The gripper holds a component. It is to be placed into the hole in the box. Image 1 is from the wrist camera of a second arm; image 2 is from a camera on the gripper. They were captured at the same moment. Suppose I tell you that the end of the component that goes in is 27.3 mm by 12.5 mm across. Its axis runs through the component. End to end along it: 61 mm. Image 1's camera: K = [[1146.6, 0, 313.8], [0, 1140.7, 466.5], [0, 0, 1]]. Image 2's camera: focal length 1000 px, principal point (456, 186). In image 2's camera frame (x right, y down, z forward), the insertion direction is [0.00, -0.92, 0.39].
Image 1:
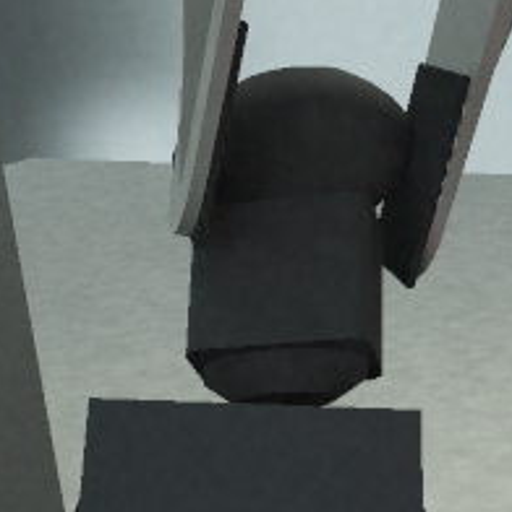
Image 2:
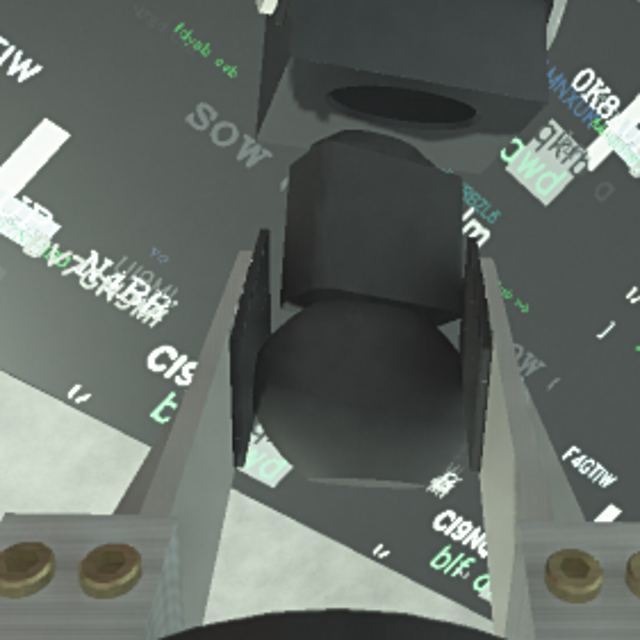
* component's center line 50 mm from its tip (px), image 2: (369, 412)

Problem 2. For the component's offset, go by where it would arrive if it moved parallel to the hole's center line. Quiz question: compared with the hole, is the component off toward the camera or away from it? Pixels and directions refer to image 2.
Away from it

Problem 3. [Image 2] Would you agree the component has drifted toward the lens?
No

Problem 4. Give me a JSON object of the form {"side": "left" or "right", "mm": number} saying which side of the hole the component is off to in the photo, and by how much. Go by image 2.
{"side": "left", "mm": 5}

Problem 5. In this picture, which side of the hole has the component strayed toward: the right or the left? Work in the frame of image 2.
It has strayed toward the left.
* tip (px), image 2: (378, 143)
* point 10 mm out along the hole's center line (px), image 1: (259, 373)
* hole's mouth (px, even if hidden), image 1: (257, 431)
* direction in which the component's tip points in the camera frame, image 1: [-0.02, 0.94, -0.33]
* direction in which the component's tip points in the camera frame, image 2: [0.00, -0.92, 0.39]
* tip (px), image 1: (284, 401)

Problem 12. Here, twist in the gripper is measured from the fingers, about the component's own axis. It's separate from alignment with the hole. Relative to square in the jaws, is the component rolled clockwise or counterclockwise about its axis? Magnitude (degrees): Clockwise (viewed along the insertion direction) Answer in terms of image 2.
clockwise, 30°
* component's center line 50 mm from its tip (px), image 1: (291, 138)
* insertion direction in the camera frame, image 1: [-0.02, 0.94, -0.33]
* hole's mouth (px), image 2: (404, 108)
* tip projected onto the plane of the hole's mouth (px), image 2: (379, 112)

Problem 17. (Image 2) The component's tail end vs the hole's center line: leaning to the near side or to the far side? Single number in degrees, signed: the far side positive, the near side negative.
0

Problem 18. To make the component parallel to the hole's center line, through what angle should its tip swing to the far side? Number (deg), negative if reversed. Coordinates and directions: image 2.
0
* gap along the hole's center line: 7 mm

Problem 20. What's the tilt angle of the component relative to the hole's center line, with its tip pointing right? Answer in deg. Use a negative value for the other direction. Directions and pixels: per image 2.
0
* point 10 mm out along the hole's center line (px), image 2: (403, 157)
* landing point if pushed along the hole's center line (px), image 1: (283, 439)

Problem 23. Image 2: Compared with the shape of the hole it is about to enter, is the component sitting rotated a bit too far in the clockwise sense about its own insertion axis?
Yes
